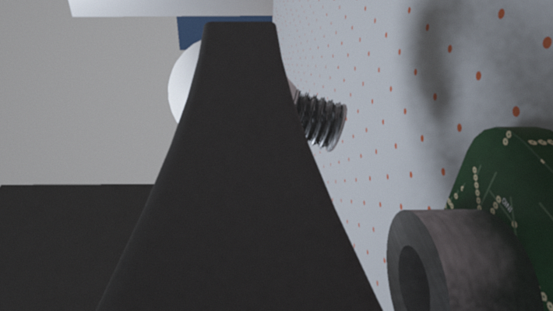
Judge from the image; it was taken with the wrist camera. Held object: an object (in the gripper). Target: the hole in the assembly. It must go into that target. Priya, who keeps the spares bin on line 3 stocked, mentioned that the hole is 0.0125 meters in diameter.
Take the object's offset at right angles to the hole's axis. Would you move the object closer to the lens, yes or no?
Yes

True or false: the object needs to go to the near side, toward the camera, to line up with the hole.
True

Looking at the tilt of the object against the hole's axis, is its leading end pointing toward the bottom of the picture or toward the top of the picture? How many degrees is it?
19° down

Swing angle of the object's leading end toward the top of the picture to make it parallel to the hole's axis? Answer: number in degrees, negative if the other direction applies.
19

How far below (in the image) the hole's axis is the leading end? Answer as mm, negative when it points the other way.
-29.7

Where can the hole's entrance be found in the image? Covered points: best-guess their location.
[412, 284]

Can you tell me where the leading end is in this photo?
[338, 128]

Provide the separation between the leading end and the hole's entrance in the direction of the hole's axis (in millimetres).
6.7

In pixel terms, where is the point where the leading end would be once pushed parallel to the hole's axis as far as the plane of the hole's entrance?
[367, 128]

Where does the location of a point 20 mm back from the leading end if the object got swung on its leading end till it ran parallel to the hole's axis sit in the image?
[251, 129]

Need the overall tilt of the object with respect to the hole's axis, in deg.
19
